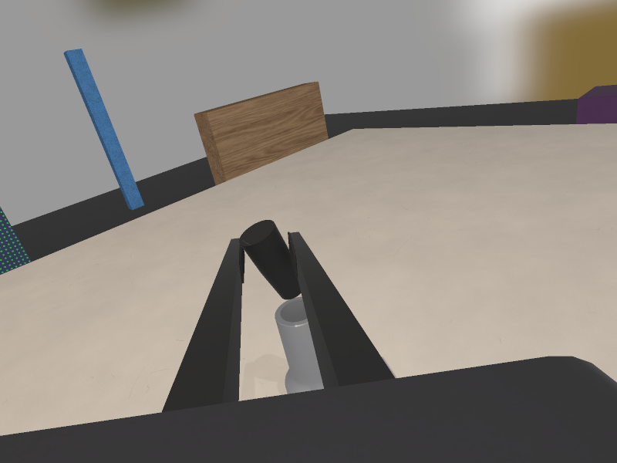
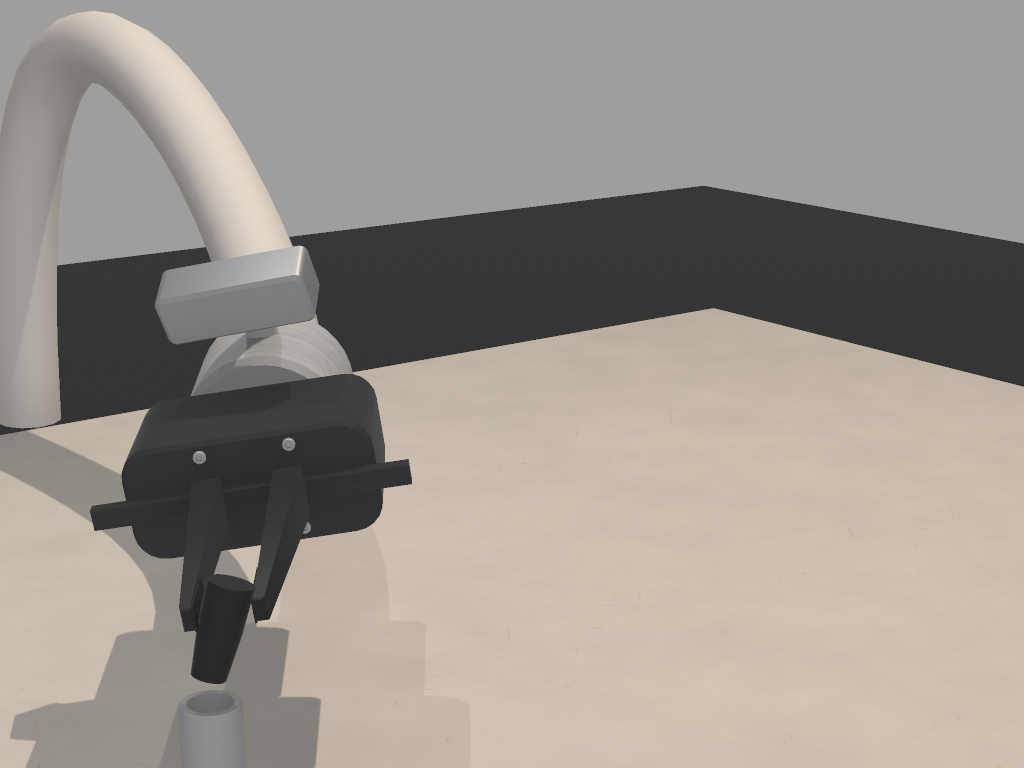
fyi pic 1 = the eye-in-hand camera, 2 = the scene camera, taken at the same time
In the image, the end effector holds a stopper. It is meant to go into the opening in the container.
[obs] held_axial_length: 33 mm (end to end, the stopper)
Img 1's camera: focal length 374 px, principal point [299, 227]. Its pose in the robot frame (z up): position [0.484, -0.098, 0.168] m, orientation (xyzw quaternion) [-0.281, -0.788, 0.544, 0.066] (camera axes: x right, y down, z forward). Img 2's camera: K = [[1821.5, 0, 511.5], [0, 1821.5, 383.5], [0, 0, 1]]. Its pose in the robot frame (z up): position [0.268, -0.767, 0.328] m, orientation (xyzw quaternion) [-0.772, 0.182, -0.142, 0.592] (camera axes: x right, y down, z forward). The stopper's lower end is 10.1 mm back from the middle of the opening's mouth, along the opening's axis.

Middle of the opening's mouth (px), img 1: [297, 310]
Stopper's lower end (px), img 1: [292, 289]
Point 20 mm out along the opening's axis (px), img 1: [288, 272]
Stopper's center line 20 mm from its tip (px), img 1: [271, 256]
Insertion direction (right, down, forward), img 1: [0.20, 0.89, 0.40]
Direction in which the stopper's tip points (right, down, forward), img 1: [0.42, 0.76, 0.49]
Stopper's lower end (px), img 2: [208, 676]
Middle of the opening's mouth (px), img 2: [210, 702]
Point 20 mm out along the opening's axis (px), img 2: [208, 646]
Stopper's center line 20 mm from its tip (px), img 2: [222, 619]
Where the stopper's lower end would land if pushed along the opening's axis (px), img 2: [209, 705]
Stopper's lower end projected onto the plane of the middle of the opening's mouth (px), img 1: [297, 307]
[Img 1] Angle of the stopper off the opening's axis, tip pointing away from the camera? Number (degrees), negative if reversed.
+6
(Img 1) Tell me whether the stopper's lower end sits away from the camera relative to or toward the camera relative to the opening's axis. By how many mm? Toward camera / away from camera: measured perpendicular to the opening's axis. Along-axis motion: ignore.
1.9 mm away
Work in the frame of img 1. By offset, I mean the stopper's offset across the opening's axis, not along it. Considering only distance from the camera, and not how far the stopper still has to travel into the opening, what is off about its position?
It is too far from the camera
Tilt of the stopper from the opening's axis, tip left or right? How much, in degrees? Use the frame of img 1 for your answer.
14 deg right
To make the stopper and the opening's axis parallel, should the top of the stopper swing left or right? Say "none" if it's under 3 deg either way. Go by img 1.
Right
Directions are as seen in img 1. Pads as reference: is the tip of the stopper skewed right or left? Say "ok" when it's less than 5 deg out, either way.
Right
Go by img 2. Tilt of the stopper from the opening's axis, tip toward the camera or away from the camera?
Toward
